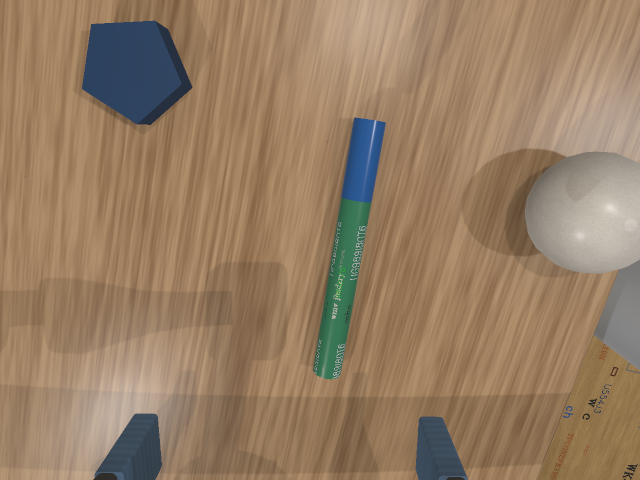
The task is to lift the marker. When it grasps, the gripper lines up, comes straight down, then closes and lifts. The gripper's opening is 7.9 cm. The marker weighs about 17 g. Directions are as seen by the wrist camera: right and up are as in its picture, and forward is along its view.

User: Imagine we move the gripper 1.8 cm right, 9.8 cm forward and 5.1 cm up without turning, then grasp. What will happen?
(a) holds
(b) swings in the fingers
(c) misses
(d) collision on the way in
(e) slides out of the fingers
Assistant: e

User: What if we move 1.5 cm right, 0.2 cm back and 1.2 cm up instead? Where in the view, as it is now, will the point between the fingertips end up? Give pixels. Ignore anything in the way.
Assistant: (338, 404)

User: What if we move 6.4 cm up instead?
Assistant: (288, 235)

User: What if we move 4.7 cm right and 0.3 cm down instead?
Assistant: (440, 450)

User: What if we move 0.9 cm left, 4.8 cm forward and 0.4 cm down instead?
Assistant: (275, 399)

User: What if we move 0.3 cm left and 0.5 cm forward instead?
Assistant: (280, 435)

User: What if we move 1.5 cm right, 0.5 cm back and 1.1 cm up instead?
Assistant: (337, 412)
